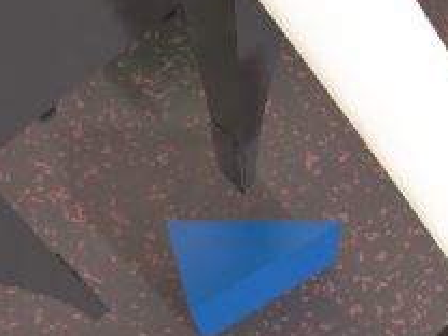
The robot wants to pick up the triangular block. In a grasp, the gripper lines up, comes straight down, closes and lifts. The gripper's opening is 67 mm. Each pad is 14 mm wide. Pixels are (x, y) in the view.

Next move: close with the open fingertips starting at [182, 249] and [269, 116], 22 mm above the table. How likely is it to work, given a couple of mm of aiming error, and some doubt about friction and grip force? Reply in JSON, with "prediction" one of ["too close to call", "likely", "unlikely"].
{"prediction": "unlikely"}
